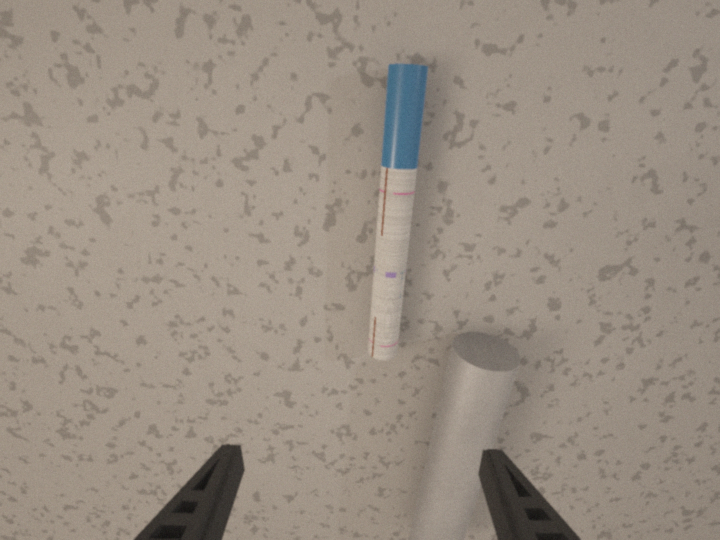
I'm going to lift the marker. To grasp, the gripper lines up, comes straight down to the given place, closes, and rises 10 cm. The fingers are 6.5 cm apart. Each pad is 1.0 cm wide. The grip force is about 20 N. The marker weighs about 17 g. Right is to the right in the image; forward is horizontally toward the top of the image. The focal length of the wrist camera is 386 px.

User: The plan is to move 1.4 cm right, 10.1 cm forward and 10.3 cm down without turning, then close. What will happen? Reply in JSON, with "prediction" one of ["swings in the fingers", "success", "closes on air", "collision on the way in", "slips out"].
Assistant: {"prediction": "success"}

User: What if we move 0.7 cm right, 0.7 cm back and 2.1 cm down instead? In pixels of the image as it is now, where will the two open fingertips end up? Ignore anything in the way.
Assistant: (285, 420) and (482, 423)

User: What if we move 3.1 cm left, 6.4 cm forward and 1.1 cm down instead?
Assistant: (92, 221) and (367, 225)

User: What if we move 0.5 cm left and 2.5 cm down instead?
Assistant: (250, 394) and (445, 397)

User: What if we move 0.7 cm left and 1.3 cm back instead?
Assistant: (225, 488) and (451, 492)
